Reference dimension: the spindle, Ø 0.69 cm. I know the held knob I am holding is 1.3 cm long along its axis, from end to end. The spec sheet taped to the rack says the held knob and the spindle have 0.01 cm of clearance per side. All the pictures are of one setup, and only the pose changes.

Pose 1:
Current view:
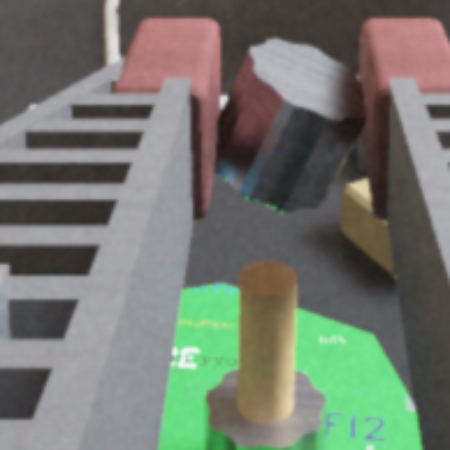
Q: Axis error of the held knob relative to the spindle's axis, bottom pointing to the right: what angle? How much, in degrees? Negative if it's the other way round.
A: -22
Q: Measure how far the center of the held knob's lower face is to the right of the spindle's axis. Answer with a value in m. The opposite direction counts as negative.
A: -0.0004
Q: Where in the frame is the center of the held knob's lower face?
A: (266, 170)
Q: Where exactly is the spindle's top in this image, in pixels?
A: (267, 277)
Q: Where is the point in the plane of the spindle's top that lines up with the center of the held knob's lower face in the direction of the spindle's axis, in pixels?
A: (264, 263)

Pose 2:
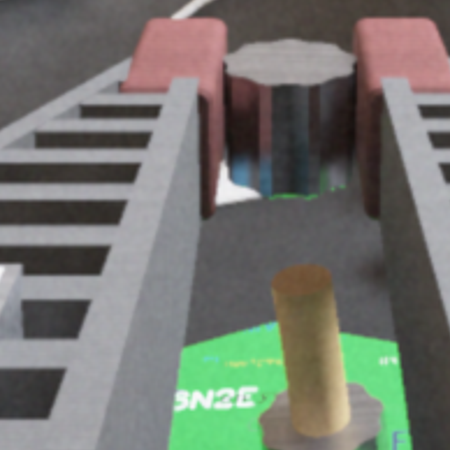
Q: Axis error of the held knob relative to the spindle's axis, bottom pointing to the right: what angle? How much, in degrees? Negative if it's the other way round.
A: -7
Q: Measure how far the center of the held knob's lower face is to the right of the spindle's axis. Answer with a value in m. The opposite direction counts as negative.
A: 0.0004
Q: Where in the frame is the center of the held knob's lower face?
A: (289, 170)
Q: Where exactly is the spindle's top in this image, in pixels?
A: (301, 279)
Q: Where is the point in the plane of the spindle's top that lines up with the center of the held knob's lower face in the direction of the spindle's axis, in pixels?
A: (302, 260)

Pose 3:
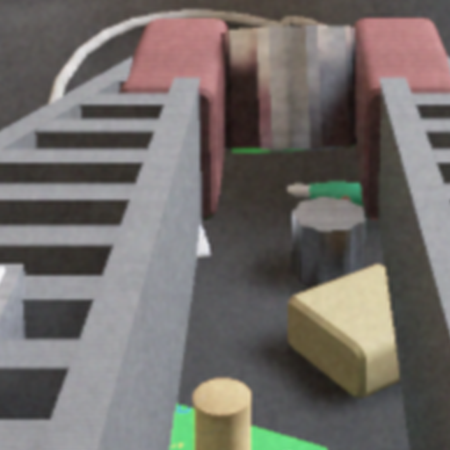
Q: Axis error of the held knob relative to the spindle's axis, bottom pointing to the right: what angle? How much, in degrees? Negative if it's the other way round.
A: 2
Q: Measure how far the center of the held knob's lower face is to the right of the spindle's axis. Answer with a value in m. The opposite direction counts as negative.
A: 0.0080
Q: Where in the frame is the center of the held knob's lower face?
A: (291, 148)
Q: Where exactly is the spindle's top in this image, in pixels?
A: (222, 396)
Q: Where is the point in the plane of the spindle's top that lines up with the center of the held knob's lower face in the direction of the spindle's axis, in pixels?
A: (288, 398)

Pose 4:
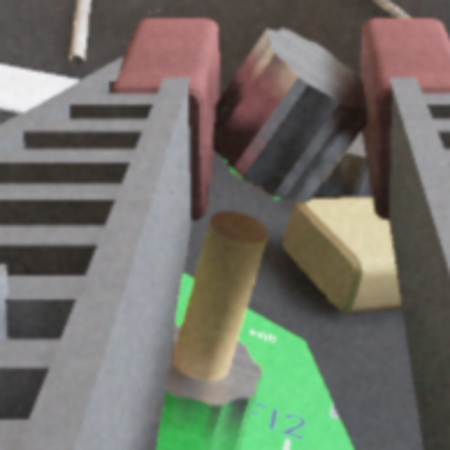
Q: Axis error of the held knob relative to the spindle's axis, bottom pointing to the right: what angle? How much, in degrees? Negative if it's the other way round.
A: -18
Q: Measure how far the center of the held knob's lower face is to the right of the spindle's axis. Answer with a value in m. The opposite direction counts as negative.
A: 0.0000
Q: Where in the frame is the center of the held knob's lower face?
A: (258, 159)
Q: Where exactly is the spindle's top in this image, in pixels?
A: (239, 226)
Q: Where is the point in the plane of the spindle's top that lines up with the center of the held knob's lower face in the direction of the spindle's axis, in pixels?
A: (241, 217)

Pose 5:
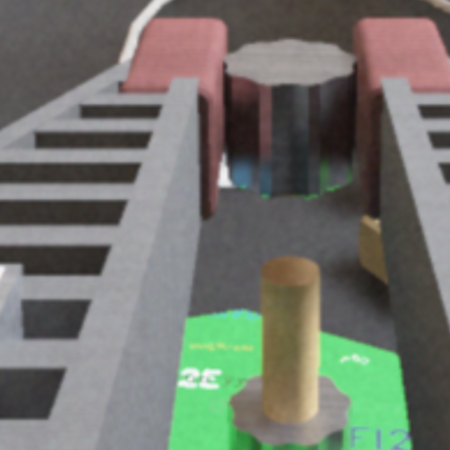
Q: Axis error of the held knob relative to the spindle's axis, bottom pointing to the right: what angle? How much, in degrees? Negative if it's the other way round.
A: 0
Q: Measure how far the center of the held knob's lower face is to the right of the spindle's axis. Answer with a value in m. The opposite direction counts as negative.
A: 0.0000
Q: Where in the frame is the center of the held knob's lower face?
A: (289, 170)
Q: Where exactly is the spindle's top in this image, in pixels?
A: (289, 270)
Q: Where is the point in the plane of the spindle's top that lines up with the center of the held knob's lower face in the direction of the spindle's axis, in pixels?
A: (289, 270)

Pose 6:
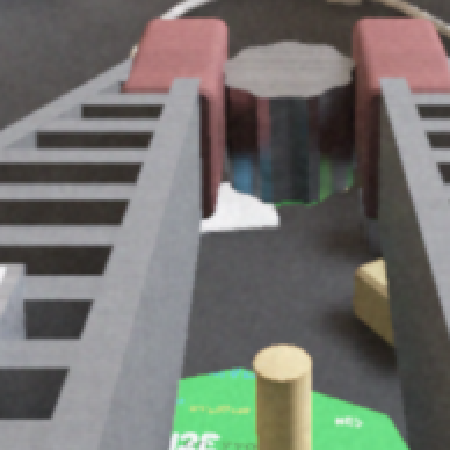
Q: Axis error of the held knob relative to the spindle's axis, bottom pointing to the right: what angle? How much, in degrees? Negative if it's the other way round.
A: 1
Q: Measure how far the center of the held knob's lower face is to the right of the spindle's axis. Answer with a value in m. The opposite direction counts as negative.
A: 0.0012
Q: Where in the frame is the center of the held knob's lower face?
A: (290, 173)
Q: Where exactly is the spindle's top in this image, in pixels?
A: (282, 362)
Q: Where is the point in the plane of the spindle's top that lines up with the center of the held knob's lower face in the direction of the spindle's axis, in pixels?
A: (292, 367)

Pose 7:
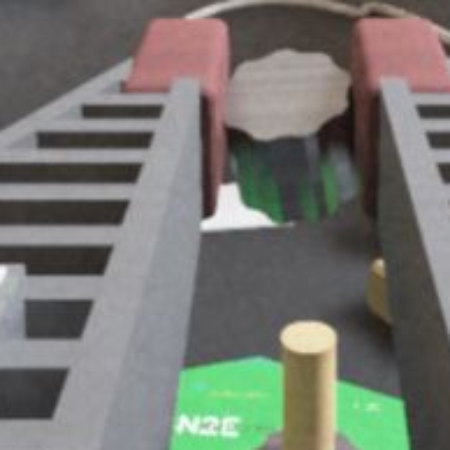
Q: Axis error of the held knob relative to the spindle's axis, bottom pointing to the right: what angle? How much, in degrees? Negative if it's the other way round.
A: 7
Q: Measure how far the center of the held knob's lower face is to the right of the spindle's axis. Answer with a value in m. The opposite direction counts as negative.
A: -0.0012
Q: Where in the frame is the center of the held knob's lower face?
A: (299, 177)
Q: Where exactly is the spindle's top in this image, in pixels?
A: (308, 337)
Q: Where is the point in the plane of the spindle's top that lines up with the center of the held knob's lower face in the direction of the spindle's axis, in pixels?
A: (299, 352)

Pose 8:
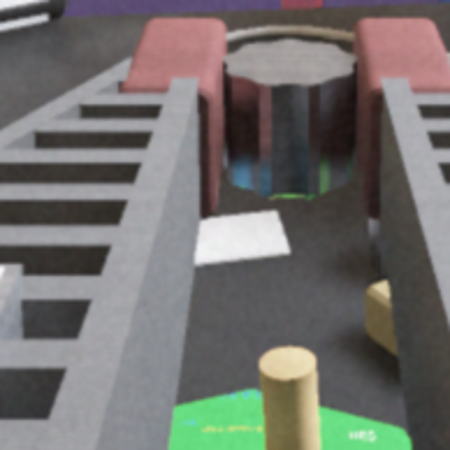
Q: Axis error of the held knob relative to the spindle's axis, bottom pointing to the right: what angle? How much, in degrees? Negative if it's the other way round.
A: -3
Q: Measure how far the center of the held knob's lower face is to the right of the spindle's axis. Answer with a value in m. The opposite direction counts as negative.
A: 0.0016
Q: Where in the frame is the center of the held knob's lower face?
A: (289, 170)
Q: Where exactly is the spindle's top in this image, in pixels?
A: (287, 362)
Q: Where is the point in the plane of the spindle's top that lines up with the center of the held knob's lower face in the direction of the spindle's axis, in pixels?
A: (301, 373)
